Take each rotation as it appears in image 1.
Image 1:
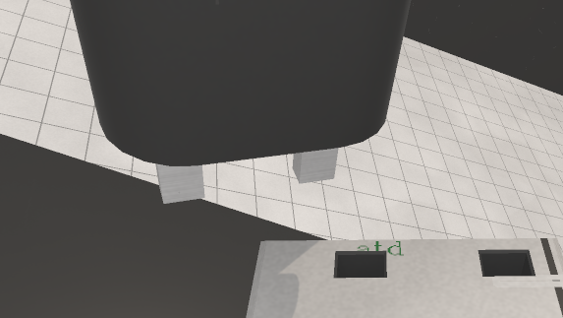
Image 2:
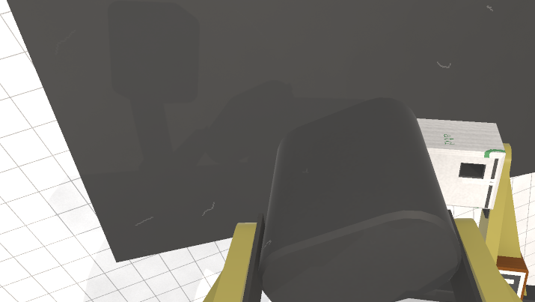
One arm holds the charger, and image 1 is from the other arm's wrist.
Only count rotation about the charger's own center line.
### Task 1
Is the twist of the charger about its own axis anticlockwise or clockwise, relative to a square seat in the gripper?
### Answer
Anticlockwise
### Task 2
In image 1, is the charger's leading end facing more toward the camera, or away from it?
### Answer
Away
